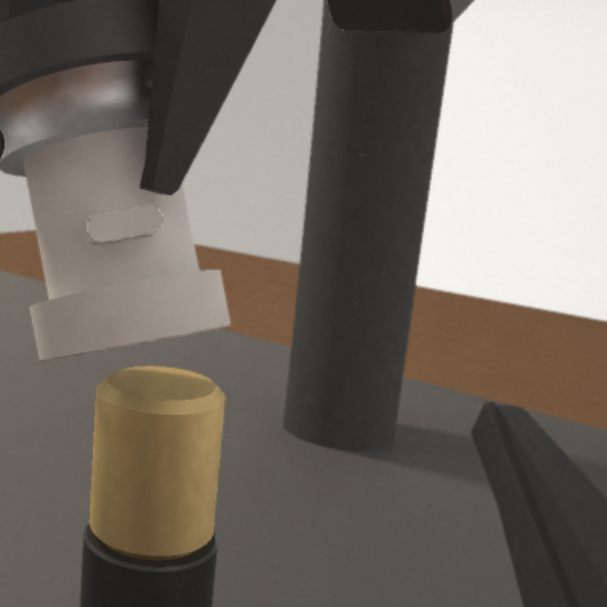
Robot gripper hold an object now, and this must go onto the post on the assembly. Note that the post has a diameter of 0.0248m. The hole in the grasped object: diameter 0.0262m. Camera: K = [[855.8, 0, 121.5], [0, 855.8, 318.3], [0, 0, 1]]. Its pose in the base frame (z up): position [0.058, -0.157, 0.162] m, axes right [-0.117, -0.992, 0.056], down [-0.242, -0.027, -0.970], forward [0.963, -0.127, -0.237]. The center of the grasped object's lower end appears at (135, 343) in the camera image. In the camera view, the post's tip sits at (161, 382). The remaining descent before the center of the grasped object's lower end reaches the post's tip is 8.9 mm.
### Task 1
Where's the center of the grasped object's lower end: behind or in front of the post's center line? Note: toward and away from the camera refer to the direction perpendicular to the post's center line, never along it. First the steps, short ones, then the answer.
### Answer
Leading end at (135, 343), post at (161, 382)
Gap along the axis ≈ 8.9 mm
Pushed straight on, it lands at (132, 389)
Its miss has a component of 9.5 px toward the viewer
Scale that way ≈ 1.66 px/mm
Offset = 9.5 / 1.66 = 5.7 mm
Answer: In front

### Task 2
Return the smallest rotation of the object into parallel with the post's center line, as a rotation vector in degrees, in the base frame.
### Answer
[12, -16, 0]

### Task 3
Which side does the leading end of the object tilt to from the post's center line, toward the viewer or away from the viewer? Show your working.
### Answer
If it were straight, the object would be seen about 75° from end-on
It's seen about 89° from end-on
Its top leans 89 - 75 = 14° away from the viewer, so its leading end points toward the viewer
Answer: Toward

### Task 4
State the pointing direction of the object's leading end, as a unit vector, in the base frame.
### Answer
[-0.28, -0.21, -0.94]

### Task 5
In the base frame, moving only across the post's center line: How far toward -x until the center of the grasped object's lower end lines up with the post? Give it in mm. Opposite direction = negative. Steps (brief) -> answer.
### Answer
Move to the right ≈ 5.4 mm, along [-0.17, -0.99, 0.00]
Move away from the viewer ≈ 5.7 mm, along [0.99, -0.17, 0.00]
x: 5.4 × -0.17 + 5.7 × 0.99 = 4.7 mm
Answer: -4.7

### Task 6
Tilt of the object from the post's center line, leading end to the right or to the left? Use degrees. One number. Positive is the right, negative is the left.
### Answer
+15

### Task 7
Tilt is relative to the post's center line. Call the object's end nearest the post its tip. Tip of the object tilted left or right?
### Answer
Right

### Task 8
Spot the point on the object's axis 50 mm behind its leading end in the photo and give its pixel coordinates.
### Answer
(84, 75)

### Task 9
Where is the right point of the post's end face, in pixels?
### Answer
(215, 386)

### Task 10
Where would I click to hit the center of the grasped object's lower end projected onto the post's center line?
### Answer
(164, 337)
